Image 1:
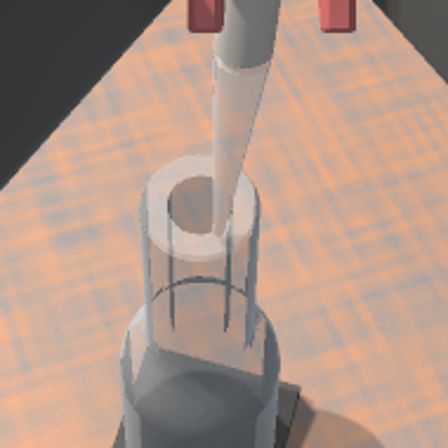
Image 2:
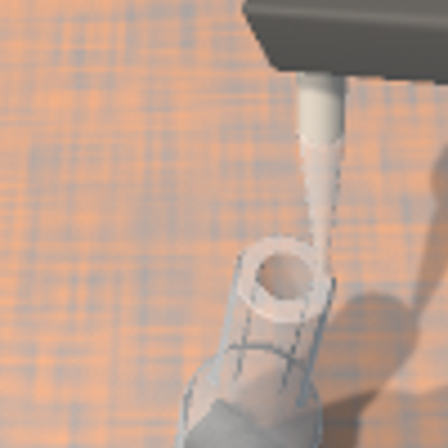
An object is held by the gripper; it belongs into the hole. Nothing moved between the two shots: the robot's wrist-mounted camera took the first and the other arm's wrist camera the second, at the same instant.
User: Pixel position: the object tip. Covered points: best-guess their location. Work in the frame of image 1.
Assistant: [218, 232]

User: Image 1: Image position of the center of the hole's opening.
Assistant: [200, 204]

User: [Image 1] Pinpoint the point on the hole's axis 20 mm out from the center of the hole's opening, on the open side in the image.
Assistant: [200, 88]

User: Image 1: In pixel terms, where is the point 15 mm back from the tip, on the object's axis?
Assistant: [233, 124]

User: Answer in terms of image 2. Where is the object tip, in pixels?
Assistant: [322, 271]

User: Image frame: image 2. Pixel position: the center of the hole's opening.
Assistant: [285, 276]

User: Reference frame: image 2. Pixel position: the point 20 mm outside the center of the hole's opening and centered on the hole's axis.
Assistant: [308, 181]

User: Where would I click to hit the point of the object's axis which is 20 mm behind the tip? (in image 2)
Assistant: [321, 154]

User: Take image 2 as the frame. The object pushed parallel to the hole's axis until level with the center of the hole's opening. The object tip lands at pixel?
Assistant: [320, 277]

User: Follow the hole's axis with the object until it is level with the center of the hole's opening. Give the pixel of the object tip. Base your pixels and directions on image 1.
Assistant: [218, 239]

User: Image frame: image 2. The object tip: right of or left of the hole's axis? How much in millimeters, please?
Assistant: 4.1 mm right

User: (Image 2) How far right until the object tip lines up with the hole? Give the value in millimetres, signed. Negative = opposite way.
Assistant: -4.1

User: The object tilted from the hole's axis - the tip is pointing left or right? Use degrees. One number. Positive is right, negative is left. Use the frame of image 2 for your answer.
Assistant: 10

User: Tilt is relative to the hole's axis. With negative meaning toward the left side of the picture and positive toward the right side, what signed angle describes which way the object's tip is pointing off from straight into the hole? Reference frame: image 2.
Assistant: +10°

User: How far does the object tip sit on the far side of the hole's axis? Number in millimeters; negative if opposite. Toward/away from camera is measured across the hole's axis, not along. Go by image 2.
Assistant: 1.3

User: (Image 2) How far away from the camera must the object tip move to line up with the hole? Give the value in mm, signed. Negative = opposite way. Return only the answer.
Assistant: -1.3

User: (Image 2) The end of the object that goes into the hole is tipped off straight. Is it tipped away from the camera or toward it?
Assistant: toward

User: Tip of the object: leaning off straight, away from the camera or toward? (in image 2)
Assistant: Toward
